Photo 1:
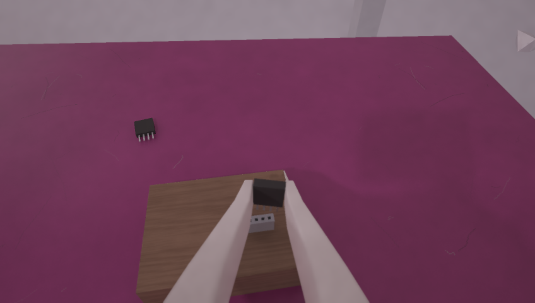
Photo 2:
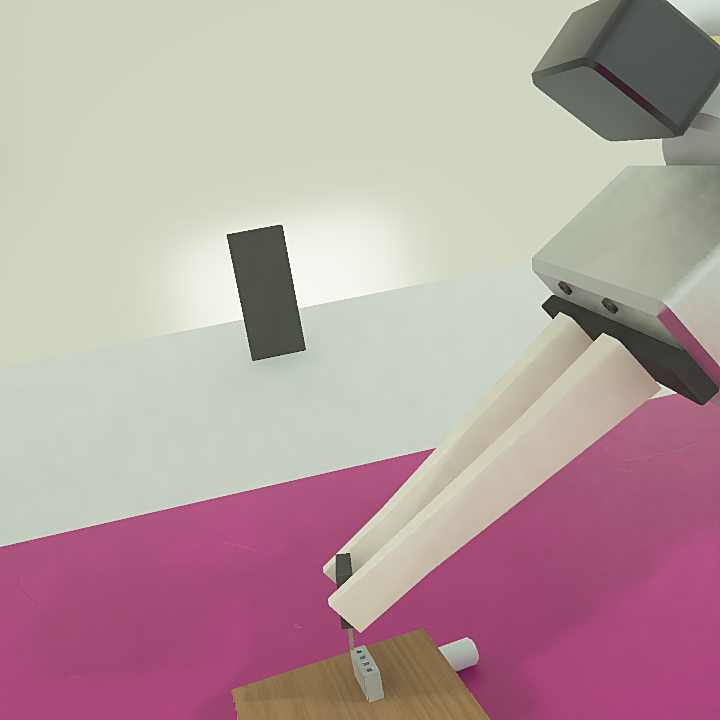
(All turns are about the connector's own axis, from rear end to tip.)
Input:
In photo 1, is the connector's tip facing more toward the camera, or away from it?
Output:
away
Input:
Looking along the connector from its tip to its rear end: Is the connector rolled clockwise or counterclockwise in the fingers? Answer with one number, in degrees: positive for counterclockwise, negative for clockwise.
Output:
+5
